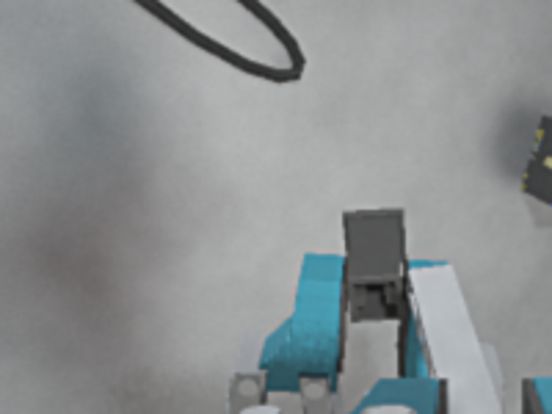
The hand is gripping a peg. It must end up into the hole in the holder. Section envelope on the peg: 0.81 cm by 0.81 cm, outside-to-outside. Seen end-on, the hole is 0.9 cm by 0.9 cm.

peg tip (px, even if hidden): [430, 282]
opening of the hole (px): [375, 300]
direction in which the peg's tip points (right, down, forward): [-0.17, -0.63, 0.75]
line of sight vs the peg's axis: 39°
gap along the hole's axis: 17 mm
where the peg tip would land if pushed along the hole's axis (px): [424, 236]
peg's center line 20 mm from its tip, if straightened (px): [438, 349]
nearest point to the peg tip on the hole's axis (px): [376, 349]
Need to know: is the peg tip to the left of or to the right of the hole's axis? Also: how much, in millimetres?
right, 11 mm
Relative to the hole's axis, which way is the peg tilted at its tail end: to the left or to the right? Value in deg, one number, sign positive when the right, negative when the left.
6
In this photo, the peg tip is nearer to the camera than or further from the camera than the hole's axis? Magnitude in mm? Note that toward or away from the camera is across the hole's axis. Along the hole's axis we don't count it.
nearer, 15 mm
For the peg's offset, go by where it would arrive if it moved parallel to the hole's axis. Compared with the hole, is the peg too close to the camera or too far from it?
Too close
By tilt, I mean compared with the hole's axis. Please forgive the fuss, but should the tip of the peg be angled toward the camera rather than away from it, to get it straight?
No
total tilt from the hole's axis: 8°
